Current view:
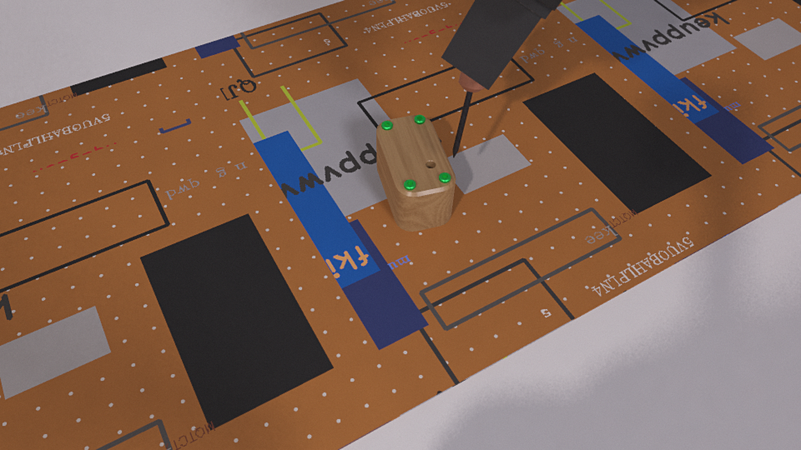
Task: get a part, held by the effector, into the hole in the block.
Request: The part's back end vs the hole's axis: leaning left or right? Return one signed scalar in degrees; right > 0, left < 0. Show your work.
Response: Leading end at (453, 157)
30 mm back along its center line: (470, 90)
If it were straight, that would be at (460, 103)
The difference has a component of 9.3 px right
At about 2.59 px/mm, that's 9.3 / 2.59 = 3.6 mm
Its back end leans asin(3.6 / 30) = 7° that way, so its leading end points left
Answer: 7
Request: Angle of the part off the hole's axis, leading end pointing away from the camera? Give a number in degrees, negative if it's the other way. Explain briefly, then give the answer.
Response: If it were straight, the part would be seen about 43° from end-on
It's seen about 64° from end-on
Its back end leans 64 - 43 = 21° away from the camera, so its leading end points toward the camera
Answer: -21
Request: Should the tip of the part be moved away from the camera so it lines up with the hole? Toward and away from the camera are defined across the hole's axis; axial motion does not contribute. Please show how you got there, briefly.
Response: Leading end at (453, 157), hole at (430, 164)
Gap along the axis ≈ 9.4 mm
Pushed straight in, it lands at (451, 172)
Its miss has a component of 6.5 px toward the camera
Scale that way ≈ 1.72 px/mm
Offset = 6.5 / 1.72 = 3.8 mm
Answer: yes
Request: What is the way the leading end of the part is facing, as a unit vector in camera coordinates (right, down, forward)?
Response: [-0.17, 0.82, 0.54]
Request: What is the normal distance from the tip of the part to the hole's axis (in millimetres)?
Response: 10.1 mm
